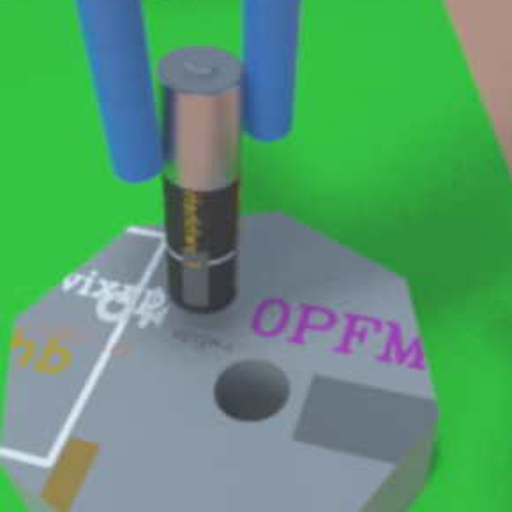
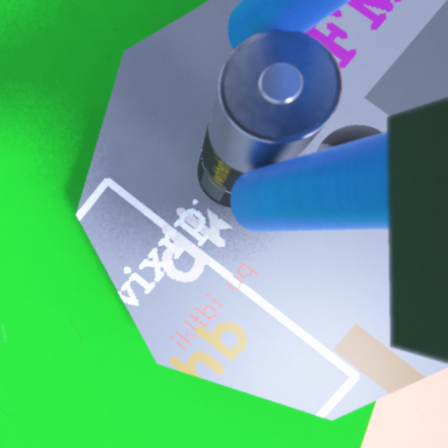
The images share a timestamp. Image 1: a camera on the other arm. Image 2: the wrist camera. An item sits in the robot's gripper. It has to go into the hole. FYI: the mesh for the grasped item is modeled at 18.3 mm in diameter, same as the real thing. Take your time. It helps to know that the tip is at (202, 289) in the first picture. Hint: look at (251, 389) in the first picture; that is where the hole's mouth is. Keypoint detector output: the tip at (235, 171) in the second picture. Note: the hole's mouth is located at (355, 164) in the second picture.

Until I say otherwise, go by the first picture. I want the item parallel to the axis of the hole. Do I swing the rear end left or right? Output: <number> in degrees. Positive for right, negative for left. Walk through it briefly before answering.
Tip at (202, 289)
50 mm back along its center line: (201, 130)
If it were straight, that would be at (175, 136)
The difference has a component of 26.7 px right
At about 4.6 px/mm, that's 26.7 / 4.6 = 5.8 mm
Its rear end leans asin(5.8 / 50) = 7° that way, so its tip points left
=> -7
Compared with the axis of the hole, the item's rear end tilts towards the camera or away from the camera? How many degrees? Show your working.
If it were straight, the item would be seen about 42° from end-on
It's seen about 44° from end-on
Its rear end leans 44 - 42 = 2° away from the camera, so its tip points towards the camera
=> 2° away
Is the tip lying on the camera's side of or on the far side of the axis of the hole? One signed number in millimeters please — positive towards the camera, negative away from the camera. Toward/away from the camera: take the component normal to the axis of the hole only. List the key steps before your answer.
The first picture: tip at (202, 289), hole at (251, 389)
The second picture: tip at (235, 171), hole at (355, 164)
Let g be the gap along the axis, d the offset away from the first picture's camera, and s the offset to the right in the first picture
s ≈ -8.6 mm
In the first picture it looks 27.8 mm out along the axis: 0.57 g + 0.82 d + 0.03 s = 27.8
In the second picture it looks -25.1 mm out along the axis: 0.26 g - 0.81 d + 0.53 s = -25.1
Solving: g = 8.7 mm, d = 28.2 mm
=> -28.2
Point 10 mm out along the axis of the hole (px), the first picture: (248, 366)
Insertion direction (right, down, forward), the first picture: [0.04, 0.59, 0.81]
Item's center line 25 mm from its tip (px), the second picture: (248, 146)
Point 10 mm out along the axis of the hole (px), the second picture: (367, 159)
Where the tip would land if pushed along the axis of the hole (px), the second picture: (232, 174)
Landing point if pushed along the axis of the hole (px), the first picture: (206, 311)
